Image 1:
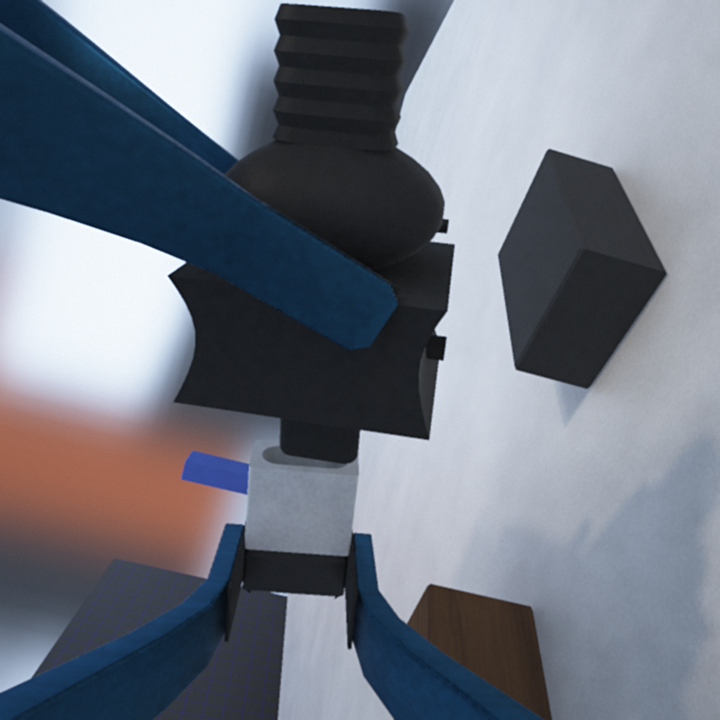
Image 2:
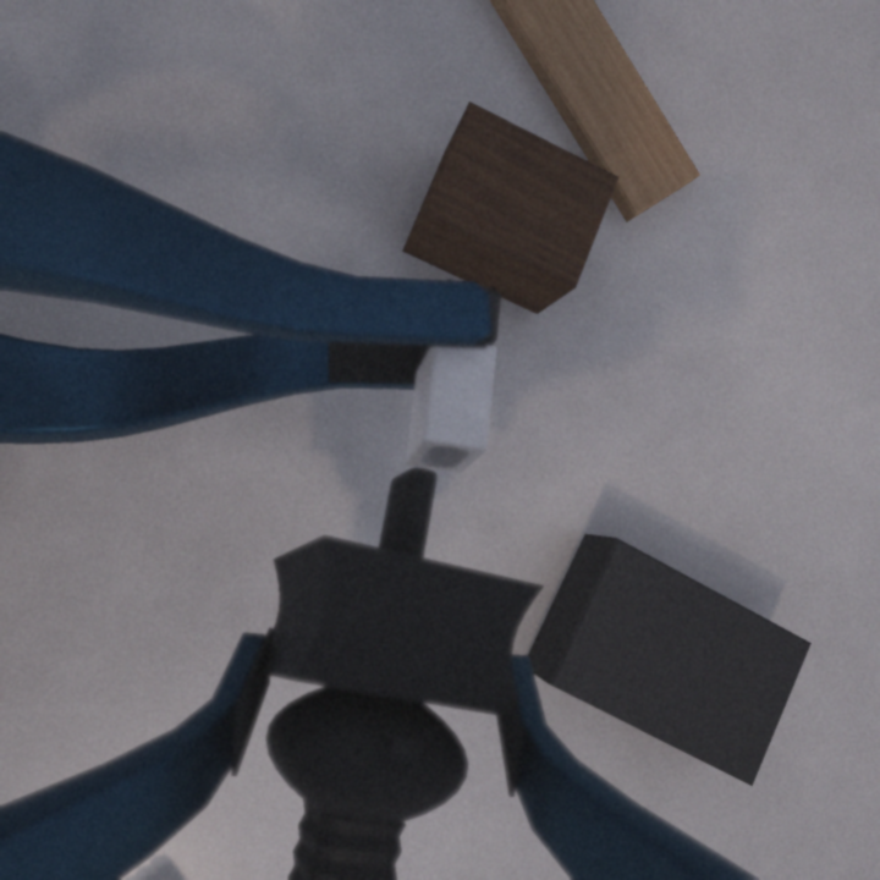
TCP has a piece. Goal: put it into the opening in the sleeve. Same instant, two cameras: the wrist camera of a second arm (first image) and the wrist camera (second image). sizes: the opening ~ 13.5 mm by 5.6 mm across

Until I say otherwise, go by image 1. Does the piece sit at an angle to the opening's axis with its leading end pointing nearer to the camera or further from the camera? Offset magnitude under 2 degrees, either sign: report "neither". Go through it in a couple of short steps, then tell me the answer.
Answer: If it were straight, the piece would be seen about 61° from end-on
It's seen about 57° from end-on
Its rear end leans 61 - 57 = 4° nearer to the camera, so its leading end points further from the camera
=> Further

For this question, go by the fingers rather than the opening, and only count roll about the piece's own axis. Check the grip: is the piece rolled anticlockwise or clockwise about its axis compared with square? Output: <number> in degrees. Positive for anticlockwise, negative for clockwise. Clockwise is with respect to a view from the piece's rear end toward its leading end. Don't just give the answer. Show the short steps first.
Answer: Across its leading end, its midline runs from (282, 447) to (355, 458)
Square in the fingers, that would run from (280, 453) to (355, 451)
So it's rolled about 18° clockwise
=> -18

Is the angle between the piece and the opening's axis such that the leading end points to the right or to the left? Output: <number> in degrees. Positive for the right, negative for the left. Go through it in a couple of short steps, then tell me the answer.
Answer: Leading end at (318, 452)
50 mm back along its center line: (339, 90)
If it were straight, that would be at (354, 91)
The difference has a component of 15.0 px to the left
At about 8.44 px/mm, that's 15.0 / 8.44 = 1.8 mm
Its rear end leans asin(1.8 / 50) = 2° that way, so its leading end points to the right
=> 2

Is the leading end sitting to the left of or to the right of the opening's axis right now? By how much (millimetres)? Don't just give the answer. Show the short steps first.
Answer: Leading end at (318, 452), opening at (305, 457)
Gap along the axis ≈ 3.0 mm
Pushed straight in, it lands at (316, 470)
Its miss has a component of 12.4 px to the right
Scale that way ≈ 6.56 px/mm
Offset = 12.4 / 6.56 = 1.9 mm
=> Right, 1.9 mm

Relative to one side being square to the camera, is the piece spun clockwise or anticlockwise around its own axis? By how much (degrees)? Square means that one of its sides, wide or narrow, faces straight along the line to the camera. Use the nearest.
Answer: Clockwise, 11 degrees

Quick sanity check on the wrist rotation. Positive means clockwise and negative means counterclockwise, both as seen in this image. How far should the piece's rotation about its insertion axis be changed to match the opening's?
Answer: -11°

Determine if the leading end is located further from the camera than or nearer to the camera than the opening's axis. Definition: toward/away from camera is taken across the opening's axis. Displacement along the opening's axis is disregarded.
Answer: Nearer

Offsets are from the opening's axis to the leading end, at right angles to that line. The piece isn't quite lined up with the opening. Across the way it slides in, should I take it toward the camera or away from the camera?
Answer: away
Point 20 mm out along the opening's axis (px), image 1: (316, 335)
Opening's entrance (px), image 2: (443, 457)
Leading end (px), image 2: (413, 476)
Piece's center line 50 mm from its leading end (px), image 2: (344, 859)
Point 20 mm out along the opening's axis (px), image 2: (428, 599)
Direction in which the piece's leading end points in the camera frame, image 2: [0.16, -0.94, 0.30]
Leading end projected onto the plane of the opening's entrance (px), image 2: (416, 456)

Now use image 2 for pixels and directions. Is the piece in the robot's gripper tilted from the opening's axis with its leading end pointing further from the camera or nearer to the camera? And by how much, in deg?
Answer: Further, 3 degrees
